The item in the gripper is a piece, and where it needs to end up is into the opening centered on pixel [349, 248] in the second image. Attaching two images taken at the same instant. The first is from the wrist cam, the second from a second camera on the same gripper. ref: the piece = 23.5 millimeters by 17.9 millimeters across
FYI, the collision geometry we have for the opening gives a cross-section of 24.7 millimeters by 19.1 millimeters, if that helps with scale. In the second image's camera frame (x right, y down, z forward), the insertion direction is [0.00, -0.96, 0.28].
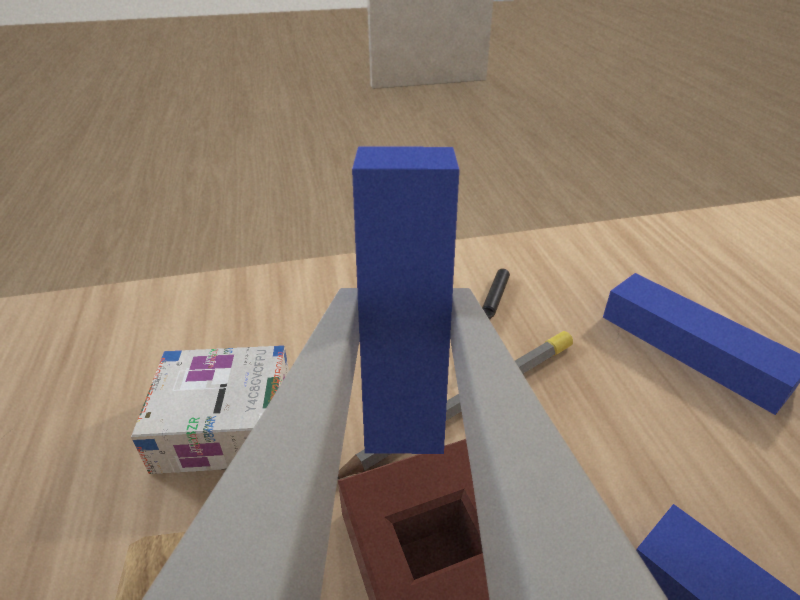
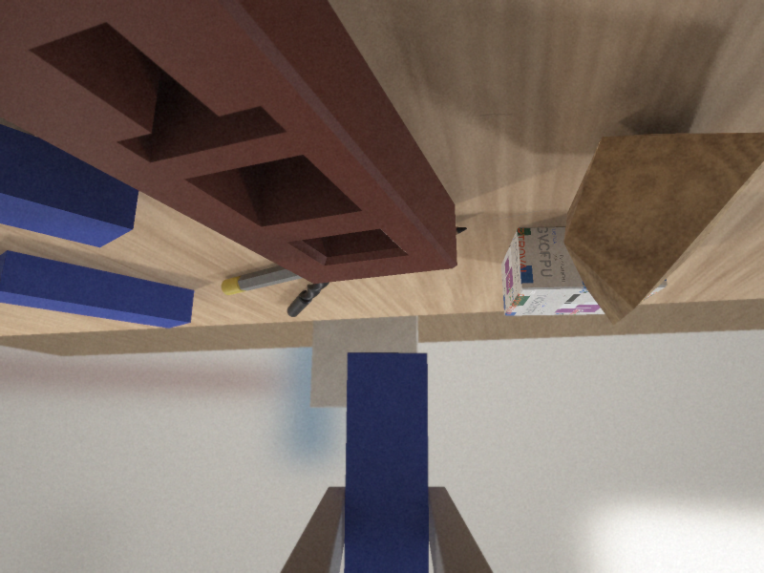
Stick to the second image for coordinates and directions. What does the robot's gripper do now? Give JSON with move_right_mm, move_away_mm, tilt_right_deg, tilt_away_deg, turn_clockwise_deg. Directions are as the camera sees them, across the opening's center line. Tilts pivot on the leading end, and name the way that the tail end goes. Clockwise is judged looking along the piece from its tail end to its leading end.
{"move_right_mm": -11.6, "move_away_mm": -17.4, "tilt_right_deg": 0, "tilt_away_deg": -8, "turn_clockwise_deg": -21}

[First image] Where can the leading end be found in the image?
(404, 432)

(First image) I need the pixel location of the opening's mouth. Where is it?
(439, 533)

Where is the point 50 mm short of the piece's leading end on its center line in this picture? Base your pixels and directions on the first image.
(405, 292)

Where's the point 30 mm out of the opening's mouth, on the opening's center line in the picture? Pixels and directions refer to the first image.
(443, 478)

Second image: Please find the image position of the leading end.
(387, 352)

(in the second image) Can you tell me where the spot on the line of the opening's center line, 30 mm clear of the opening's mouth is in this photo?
(347, 351)

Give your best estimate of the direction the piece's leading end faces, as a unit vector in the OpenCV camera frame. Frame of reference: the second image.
[0.00, -0.99, 0.15]

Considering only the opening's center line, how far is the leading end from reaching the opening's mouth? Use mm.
27.7 mm

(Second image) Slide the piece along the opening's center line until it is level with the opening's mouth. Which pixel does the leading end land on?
(387, 267)

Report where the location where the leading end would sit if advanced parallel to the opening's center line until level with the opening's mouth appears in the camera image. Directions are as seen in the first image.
(404, 483)
